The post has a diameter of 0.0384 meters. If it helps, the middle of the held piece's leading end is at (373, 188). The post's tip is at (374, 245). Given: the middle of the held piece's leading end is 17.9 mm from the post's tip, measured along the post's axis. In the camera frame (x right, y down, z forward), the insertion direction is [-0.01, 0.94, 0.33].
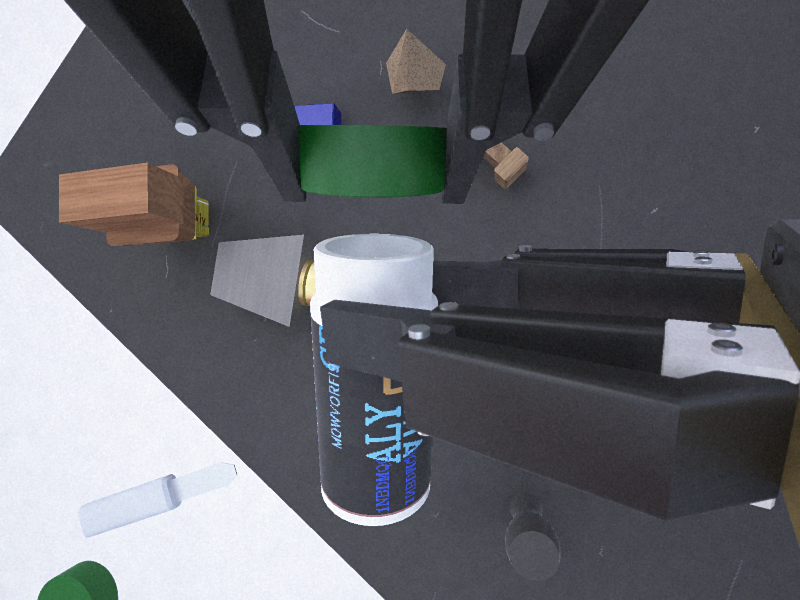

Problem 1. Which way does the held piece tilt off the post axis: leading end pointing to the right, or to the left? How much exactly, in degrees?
0°
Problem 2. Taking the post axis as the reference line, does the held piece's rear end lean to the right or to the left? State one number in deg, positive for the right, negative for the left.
0
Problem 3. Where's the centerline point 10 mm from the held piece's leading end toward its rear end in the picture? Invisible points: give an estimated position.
(373, 154)
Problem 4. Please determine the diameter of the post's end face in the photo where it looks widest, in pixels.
115 px
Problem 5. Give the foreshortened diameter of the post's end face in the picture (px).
26 px
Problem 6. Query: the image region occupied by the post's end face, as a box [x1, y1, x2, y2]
[316, 233, 431, 260]
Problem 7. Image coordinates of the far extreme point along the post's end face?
(374, 233)
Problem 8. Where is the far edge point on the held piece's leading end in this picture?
(373, 181)
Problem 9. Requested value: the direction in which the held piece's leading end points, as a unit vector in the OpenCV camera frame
[-0.01, 0.94, 0.33]
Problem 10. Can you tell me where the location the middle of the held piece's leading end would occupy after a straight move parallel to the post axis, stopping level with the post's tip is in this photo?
(374, 245)
